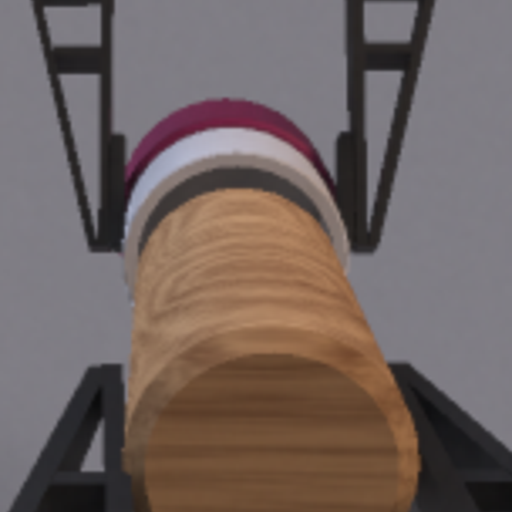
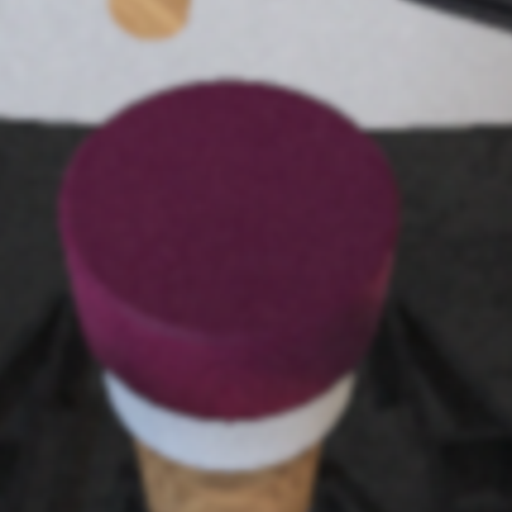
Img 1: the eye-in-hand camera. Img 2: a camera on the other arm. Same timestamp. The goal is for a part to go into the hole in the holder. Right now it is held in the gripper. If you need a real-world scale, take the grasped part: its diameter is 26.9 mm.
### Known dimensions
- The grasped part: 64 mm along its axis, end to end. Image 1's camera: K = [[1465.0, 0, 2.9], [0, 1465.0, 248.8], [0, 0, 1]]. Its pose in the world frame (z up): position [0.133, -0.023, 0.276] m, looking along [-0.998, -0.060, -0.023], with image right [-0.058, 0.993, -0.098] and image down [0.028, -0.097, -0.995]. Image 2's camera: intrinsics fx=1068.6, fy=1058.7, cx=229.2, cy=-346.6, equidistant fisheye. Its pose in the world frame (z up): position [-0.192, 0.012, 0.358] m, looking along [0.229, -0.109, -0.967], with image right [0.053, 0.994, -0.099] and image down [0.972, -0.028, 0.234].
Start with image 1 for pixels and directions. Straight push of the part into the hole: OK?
Yes. It's lined up and straight, so guide it straight in.
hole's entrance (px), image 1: [234, 261]
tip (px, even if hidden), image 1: [237, 284]
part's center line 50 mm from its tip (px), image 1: [260, 417]
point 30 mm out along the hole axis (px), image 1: [245, 323]
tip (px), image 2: [227, 401]
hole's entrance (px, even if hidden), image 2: [229, 365]
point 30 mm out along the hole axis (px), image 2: [229, 443]
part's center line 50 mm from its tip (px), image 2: [228, 505]
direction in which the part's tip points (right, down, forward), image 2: [0.00, -0.90, -0.43]
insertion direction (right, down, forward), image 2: [0.00, -0.90, -0.43]
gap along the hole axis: 12.5 mm
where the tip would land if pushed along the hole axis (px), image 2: [227, 366]
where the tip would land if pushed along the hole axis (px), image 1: [232, 260]
